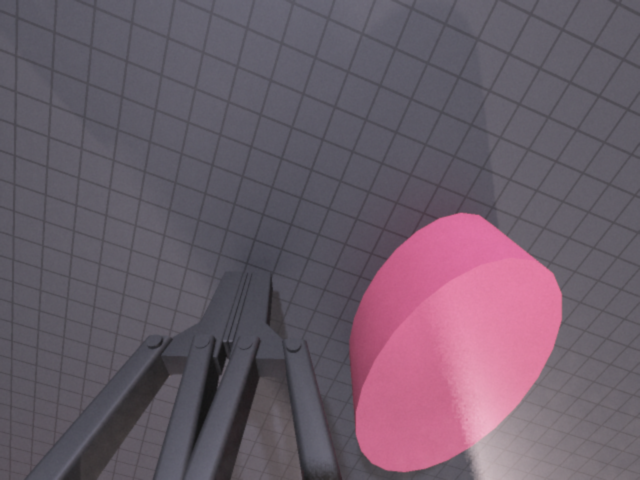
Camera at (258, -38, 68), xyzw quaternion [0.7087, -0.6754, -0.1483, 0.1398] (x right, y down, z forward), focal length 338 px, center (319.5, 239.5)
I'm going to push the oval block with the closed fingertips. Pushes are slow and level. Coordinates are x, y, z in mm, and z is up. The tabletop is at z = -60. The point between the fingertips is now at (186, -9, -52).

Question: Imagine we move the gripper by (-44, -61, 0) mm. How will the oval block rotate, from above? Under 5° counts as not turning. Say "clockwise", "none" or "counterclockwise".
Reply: counterclockwise

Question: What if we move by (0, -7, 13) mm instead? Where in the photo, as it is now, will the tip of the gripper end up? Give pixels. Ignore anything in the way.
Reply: (259, 299)
